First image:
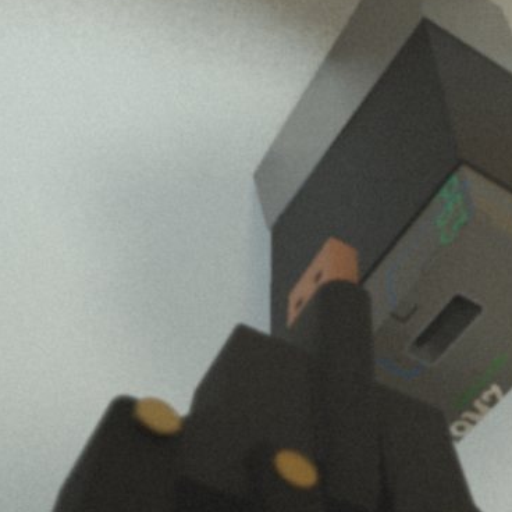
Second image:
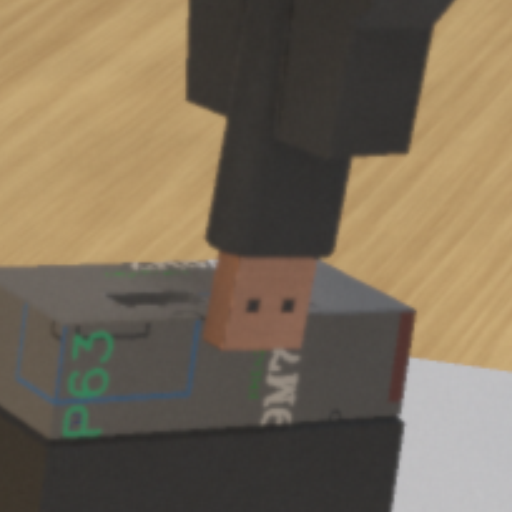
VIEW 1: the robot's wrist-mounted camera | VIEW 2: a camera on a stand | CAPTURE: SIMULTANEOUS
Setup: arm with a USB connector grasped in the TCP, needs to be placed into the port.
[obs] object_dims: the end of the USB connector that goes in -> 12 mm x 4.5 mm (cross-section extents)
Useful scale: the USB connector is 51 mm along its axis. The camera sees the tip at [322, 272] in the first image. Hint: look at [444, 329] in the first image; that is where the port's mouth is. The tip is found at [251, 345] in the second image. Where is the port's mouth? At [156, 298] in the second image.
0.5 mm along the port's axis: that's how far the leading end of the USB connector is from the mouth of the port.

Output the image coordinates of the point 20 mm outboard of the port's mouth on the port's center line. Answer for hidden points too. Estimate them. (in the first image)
[461, 417]
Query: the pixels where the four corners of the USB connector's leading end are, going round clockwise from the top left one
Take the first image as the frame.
[330, 236], [358, 249], [315, 307], [288, 295]
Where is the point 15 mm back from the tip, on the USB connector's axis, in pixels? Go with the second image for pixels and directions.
[273, 226]
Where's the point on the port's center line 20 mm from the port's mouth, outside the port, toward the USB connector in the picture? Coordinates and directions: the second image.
[176, 145]
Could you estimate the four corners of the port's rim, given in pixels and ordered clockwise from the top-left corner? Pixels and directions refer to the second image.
[102, 294], [188, 291], [210, 303], [122, 306]
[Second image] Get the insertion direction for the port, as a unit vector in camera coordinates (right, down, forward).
[-0.15, 0.96, 0.22]
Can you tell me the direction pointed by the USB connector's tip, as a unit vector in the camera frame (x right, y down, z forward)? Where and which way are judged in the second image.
[-0.20, 0.96, 0.20]
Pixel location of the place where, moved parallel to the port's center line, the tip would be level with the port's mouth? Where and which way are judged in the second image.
[251, 348]
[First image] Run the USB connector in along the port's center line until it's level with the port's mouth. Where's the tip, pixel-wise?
[322, 271]
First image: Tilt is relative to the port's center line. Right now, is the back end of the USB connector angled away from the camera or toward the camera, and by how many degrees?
Away from the camera, 2 degrees
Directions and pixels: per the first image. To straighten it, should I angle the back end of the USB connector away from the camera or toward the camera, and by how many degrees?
Toward the camera, 2 degrees
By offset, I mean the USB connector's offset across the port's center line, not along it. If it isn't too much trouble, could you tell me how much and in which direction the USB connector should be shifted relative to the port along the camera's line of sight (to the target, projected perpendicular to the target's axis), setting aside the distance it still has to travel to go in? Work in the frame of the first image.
13.3 mm away from the camera
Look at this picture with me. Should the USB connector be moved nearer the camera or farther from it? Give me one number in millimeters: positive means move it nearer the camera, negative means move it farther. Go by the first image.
-13.3 mm
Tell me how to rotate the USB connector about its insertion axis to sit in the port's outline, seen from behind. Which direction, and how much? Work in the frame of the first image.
Clockwise, 4 degrees
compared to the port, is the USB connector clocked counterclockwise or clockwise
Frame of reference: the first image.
counterclockwise
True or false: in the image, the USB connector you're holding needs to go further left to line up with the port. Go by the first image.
False
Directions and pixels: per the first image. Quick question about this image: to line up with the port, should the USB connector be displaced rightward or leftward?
It should be displaced rightward.
